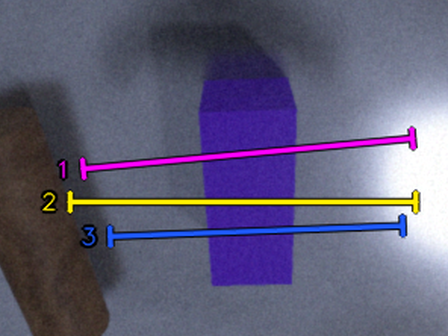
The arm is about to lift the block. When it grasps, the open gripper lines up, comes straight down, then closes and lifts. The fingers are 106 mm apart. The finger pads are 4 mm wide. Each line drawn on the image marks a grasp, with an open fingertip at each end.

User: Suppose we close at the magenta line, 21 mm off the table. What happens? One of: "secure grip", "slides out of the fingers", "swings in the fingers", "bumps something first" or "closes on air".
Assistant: secure grip
